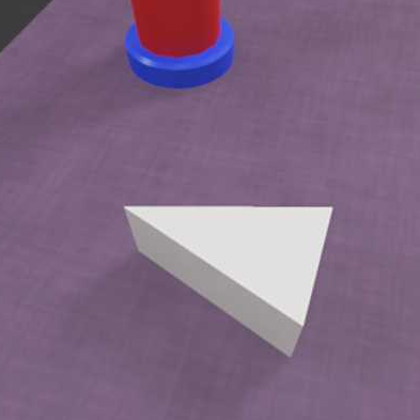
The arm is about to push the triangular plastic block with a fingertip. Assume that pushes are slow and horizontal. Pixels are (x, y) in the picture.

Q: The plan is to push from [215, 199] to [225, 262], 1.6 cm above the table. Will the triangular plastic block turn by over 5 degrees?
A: Yes.
